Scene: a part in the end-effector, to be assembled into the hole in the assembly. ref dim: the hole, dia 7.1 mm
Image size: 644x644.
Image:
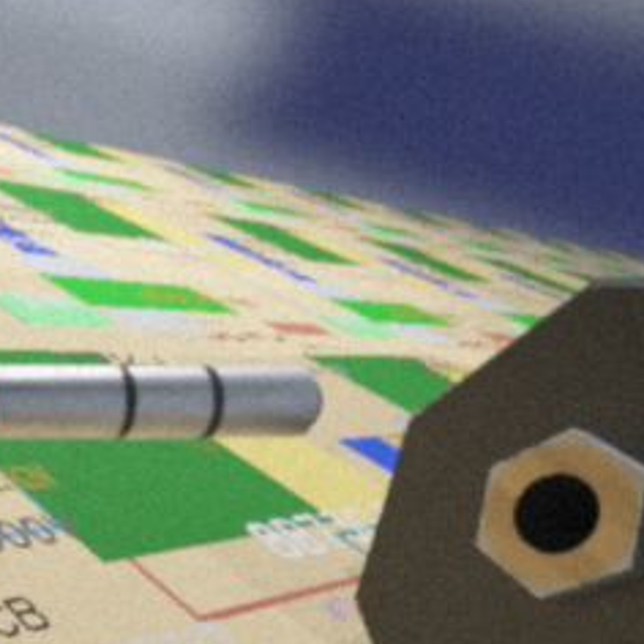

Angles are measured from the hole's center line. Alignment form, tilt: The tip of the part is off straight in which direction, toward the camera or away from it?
The tip is off straight by 9° toward the camera.

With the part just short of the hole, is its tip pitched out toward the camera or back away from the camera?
Out toward the camera

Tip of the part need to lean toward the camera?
No

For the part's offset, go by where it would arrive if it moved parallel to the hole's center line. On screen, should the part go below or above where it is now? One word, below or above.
below

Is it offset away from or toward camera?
Away

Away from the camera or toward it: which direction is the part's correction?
Toward the camera.

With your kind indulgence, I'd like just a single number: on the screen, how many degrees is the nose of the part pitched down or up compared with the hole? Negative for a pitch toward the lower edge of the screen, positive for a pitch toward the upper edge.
+13°

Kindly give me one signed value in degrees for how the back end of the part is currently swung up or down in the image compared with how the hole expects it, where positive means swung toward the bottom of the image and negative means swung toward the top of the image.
+13°

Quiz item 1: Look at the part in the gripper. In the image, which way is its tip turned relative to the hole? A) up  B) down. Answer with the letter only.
A
